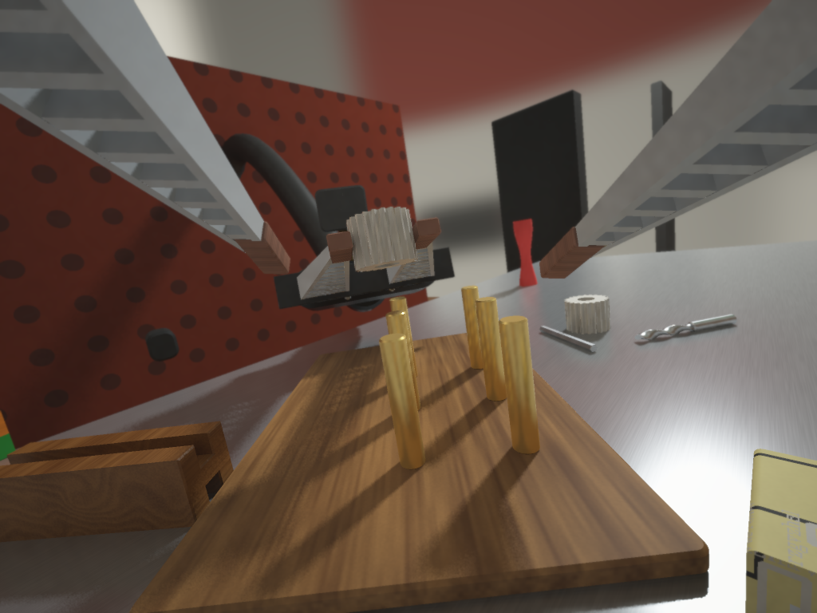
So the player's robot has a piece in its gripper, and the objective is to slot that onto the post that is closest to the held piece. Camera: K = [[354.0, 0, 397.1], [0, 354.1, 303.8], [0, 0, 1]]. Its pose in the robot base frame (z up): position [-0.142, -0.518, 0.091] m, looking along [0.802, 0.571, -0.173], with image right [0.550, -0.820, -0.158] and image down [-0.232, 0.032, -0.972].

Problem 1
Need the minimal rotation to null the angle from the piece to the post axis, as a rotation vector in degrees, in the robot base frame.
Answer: [7, -7, 0]
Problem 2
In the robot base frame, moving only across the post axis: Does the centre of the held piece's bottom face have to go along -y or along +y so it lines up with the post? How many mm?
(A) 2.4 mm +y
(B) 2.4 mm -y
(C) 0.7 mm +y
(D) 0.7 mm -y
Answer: B
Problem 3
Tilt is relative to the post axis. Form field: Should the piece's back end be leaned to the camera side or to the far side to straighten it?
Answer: The back end should be leaned 9° to the camera side.
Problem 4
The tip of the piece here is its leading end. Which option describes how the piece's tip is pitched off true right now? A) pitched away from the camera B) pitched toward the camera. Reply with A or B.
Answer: B
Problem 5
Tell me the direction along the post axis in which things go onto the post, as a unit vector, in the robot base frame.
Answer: [0.00, 0.00, -1.00]
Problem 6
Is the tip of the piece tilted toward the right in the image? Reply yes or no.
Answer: yes
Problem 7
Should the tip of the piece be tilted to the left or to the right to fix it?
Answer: The tip should be tilted to the left.
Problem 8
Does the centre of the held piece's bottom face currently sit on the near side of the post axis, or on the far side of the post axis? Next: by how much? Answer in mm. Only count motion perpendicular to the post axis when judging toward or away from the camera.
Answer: Unclear from this view: probably between 1.0 mm to the near side and 10.0 mm to the far side. I'd look again from closer, or from another side.
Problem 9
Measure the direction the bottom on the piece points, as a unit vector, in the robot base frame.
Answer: [-0.11, -0.12, -0.99]
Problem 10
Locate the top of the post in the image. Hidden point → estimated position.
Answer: (395, 312)
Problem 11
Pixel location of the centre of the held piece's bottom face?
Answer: (386, 265)
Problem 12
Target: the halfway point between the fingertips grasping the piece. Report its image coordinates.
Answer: (385, 233)
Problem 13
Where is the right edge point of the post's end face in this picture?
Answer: (404, 311)
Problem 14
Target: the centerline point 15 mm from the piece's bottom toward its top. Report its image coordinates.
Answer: (380, 231)
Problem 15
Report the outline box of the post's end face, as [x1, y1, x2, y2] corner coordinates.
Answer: [386, 310, 404, 314]
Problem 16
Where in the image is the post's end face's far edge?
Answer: (395, 310)
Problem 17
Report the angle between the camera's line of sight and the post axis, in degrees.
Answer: 79 degrees
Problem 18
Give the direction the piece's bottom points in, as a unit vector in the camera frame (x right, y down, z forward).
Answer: [0.19, 0.98, 0.01]
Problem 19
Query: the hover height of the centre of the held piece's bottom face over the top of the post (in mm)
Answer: 21.0 mm
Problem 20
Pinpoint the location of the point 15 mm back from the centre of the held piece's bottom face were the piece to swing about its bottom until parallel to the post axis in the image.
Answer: (381, 231)
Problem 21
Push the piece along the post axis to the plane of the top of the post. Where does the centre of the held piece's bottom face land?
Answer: (394, 311)
